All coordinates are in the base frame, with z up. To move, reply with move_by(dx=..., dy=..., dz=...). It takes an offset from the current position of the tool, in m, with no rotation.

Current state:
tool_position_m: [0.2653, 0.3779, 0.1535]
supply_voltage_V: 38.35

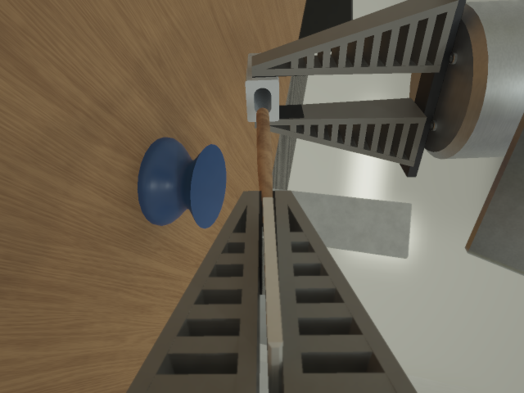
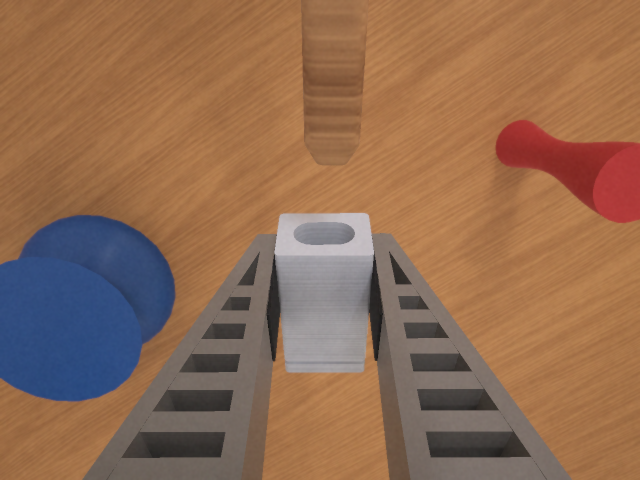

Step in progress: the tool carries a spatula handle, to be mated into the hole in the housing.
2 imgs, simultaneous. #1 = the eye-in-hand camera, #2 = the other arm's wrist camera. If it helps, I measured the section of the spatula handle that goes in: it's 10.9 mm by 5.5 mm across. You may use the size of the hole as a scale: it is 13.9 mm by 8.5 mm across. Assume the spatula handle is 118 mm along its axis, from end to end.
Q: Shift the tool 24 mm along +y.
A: move_by(dx=0.0000, dy=0.0240, dz=0.0000)
